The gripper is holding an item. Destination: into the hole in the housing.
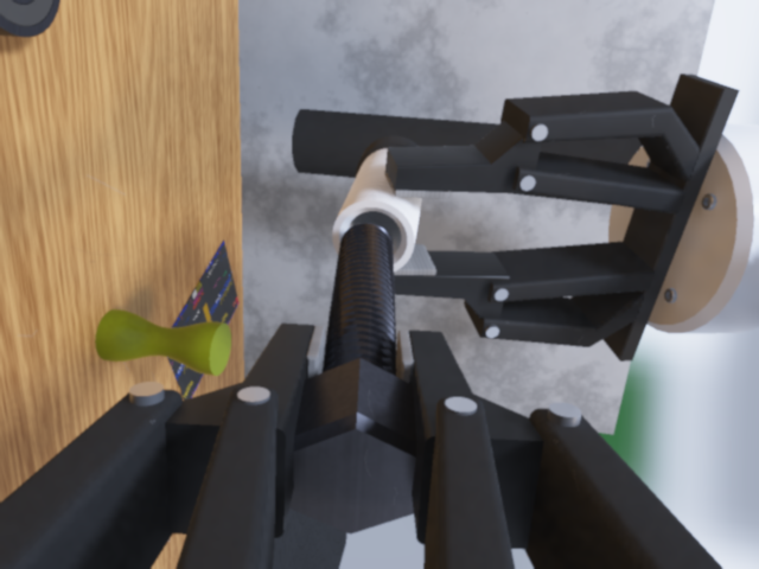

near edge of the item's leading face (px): [373, 224]
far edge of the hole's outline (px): [365, 262]
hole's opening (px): [373, 239]
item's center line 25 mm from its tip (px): [364, 289]
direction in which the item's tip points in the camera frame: [0.01, -0.51, 0.86]
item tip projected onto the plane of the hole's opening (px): [367, 241]
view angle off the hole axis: 26°
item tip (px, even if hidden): [366, 245]
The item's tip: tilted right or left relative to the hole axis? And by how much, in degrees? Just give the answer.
7° left
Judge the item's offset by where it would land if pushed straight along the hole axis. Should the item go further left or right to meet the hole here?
right
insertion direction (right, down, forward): [0.12, -0.49, 0.86]
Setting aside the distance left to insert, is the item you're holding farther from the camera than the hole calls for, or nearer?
Farther
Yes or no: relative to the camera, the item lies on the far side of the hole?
Yes
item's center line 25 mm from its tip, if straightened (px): [352, 288]
